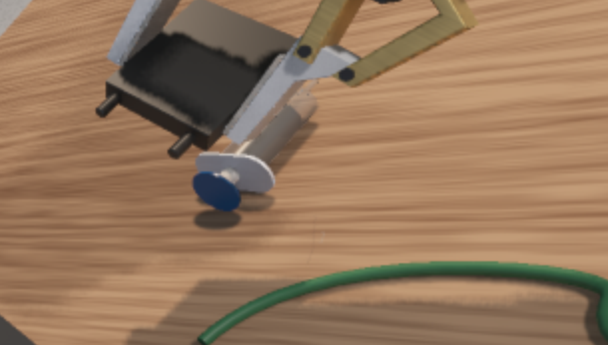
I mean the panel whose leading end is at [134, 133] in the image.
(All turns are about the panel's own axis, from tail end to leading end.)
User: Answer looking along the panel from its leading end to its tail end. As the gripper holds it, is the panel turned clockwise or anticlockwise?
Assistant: Anticlockwise
